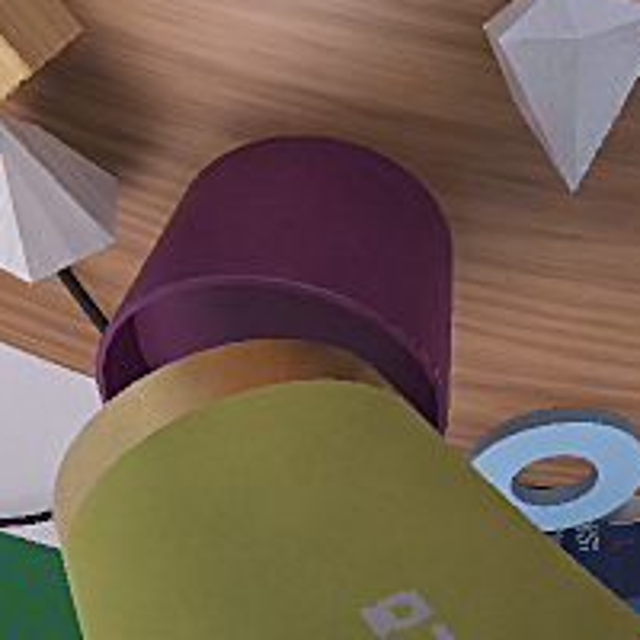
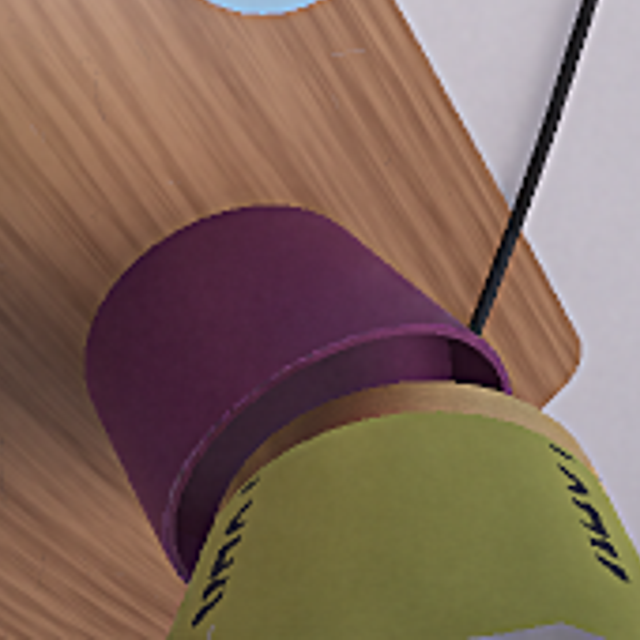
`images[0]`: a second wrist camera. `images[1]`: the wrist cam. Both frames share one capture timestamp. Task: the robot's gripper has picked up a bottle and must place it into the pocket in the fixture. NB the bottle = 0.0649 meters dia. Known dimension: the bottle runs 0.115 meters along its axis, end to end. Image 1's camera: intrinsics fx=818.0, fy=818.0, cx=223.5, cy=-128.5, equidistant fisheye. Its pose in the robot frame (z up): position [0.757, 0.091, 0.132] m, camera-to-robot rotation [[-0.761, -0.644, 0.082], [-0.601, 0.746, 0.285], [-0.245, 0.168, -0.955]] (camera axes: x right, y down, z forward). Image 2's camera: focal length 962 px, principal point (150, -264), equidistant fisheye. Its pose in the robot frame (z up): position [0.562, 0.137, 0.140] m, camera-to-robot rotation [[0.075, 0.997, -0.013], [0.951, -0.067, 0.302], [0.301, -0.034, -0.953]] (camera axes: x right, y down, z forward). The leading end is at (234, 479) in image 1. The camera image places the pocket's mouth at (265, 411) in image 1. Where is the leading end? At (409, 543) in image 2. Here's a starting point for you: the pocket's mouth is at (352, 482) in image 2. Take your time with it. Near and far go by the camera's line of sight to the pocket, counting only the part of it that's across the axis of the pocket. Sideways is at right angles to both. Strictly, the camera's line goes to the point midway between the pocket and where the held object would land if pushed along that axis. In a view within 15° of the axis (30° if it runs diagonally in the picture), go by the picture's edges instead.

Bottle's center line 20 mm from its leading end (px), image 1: (275, 550)
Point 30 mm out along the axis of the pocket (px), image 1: (227, 529)
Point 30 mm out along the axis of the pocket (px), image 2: (439, 582)
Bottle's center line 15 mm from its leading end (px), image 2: (410, 587)
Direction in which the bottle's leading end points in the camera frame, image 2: [0.22, 0.30, 0.93]
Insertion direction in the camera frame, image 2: [-0.30, 0.03, 0.95]
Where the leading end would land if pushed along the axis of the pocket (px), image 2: (358, 484)
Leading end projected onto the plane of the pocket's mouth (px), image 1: (256, 411)
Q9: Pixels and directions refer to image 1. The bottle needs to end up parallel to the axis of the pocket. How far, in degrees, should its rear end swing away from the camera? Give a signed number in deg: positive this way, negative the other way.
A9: 18
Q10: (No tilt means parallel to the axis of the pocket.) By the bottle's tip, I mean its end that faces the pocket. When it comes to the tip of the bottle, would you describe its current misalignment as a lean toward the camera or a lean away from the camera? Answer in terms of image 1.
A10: Away
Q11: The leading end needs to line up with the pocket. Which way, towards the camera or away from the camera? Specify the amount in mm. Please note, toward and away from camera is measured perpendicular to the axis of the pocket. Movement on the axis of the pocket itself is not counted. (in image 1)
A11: 1 mm towards
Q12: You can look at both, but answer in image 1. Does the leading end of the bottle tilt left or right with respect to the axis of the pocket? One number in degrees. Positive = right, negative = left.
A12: -30
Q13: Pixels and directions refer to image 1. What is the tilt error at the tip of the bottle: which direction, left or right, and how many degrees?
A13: Left, 30°
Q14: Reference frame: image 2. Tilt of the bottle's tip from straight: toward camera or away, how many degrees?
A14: Away, 30°
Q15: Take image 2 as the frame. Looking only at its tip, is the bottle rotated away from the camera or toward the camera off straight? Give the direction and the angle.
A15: Away from the camera, 30°
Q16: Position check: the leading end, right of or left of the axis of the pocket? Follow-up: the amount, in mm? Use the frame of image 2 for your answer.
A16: 1 mm right
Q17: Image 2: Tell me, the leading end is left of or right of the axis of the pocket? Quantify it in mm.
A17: 1 mm right
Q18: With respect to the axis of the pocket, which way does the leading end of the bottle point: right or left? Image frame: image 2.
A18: Right
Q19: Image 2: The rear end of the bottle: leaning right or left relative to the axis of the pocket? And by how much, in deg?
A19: 17 degrees left
